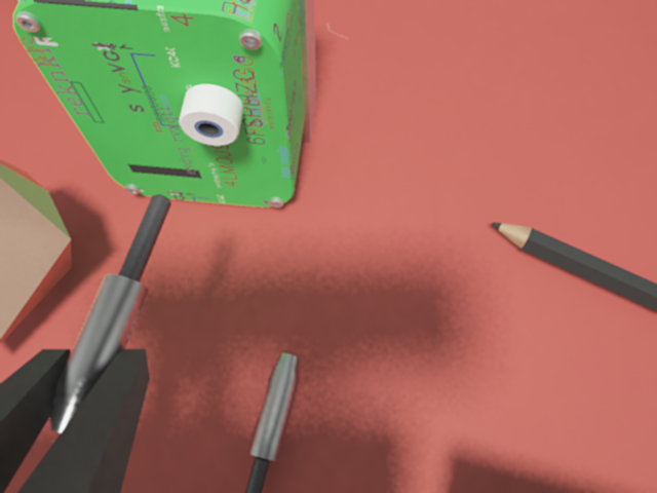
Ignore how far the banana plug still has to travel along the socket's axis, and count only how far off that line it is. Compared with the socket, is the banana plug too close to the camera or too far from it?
Too close

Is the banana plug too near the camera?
Yes

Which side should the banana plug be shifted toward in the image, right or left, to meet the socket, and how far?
Right, 5.8 mm

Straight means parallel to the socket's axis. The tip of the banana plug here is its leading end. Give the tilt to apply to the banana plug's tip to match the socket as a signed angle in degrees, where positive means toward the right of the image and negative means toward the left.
-8°

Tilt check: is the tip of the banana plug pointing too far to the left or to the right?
right
